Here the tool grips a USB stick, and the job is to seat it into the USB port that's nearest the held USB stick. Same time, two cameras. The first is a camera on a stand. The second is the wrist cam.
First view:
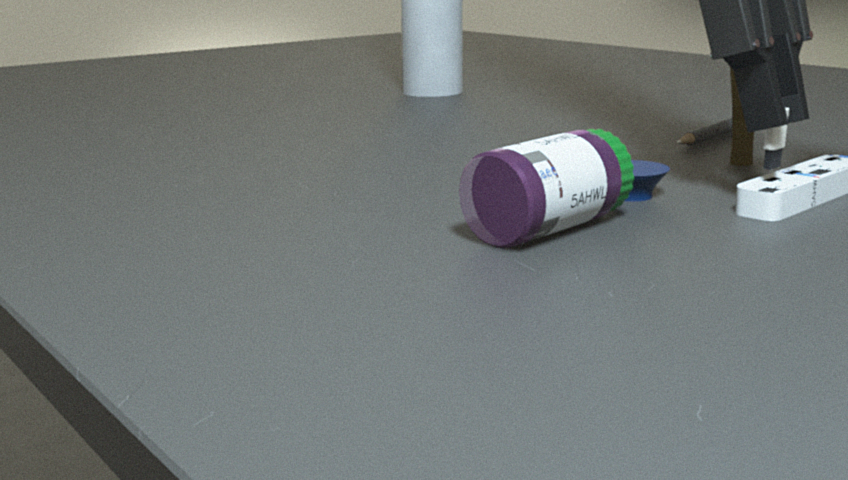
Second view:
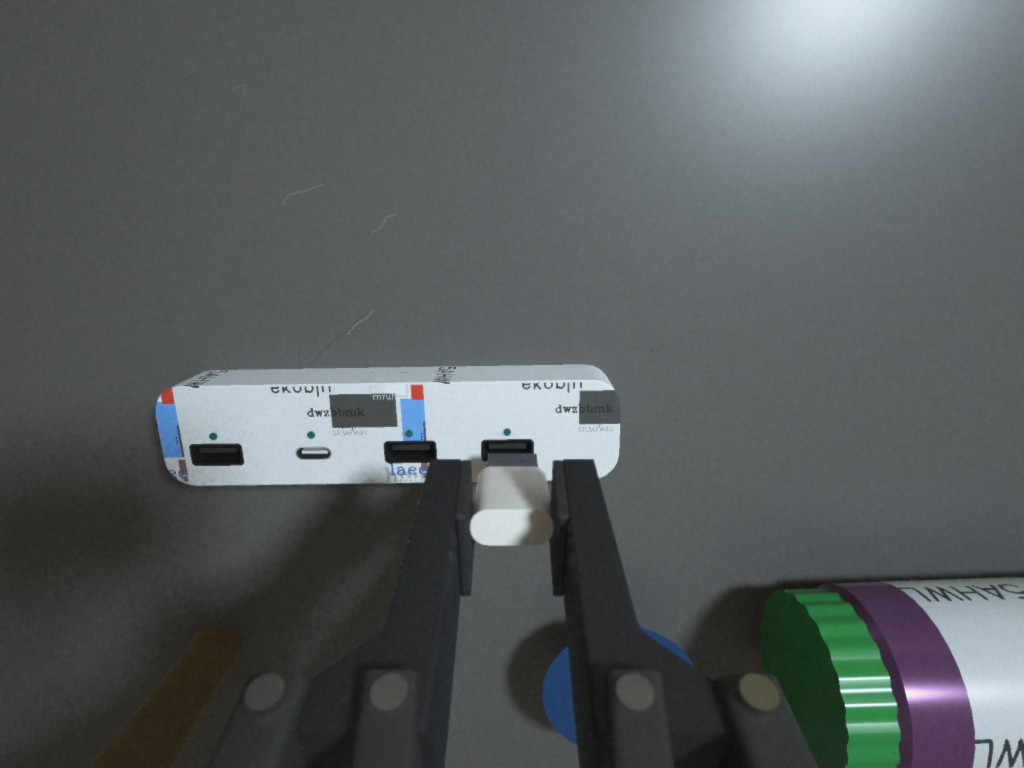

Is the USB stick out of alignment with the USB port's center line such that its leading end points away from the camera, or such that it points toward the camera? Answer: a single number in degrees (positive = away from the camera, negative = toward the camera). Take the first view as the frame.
+1

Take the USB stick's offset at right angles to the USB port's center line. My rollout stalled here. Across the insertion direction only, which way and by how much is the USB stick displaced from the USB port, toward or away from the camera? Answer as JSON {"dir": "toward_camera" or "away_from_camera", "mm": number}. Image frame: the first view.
{"dir": "toward_camera", "mm": 1.1}

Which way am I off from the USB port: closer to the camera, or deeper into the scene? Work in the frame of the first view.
Closer to the camera.

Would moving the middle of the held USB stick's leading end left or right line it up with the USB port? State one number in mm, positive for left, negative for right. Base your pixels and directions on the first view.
-0.5

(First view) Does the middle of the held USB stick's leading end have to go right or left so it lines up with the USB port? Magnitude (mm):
Right, 0.5 mm

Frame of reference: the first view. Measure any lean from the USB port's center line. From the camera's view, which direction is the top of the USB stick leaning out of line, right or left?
Right

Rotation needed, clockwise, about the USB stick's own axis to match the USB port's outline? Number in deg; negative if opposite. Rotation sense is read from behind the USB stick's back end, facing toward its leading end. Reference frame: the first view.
-1
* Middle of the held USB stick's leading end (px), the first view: (771, 167)
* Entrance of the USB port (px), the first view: (771, 179)
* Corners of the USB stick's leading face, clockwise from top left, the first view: (763, 168), (773, 165), (780, 166), (770, 170)
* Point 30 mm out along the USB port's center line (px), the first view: (775, 128)
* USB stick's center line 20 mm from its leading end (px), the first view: (775, 134)
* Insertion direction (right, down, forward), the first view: [0.02, 0.96, 0.28]
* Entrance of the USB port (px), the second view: (507, 450)
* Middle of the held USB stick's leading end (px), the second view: (512, 461)
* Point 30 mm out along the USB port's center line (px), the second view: (506, 505)
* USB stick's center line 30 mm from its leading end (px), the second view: (511, 516)
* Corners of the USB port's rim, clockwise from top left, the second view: (483, 442), (531, 441), (531, 458), (484, 459)
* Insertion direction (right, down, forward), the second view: [0.00, -0.27, 0.96]
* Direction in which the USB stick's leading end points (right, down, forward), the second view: [0.00, -0.23, 0.97]
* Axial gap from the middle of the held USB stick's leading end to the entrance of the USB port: 7.3 mm
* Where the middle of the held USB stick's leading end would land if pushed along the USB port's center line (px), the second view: (512, 450)
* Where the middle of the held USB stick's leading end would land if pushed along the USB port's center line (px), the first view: (770, 179)

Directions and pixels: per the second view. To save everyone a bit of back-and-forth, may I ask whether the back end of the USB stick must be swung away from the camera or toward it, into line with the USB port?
Away
